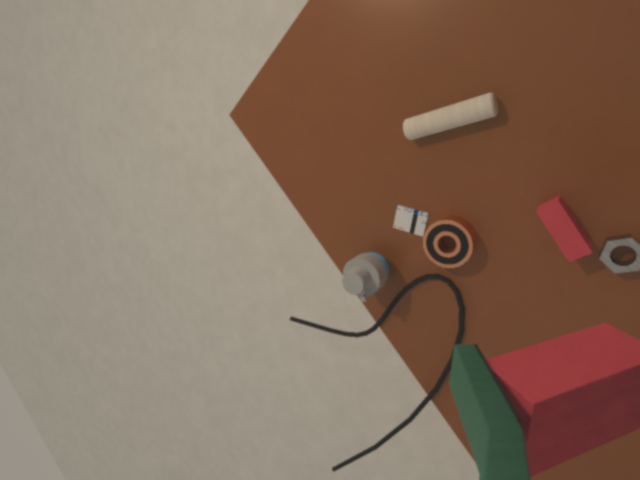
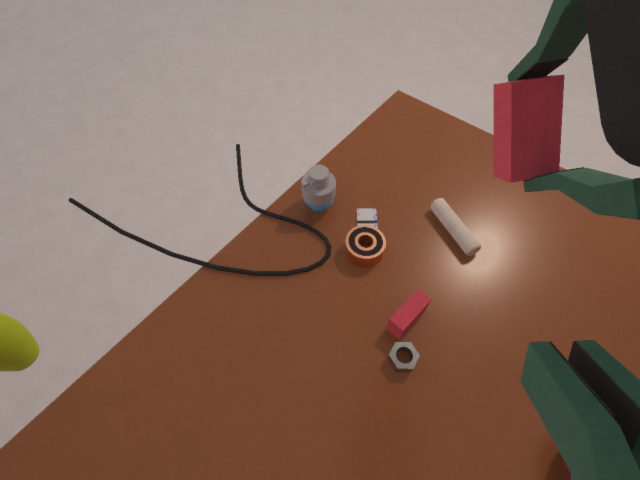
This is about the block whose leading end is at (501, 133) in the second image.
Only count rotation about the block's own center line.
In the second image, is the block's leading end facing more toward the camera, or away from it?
toward
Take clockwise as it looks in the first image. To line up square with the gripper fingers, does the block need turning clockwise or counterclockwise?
clockwise
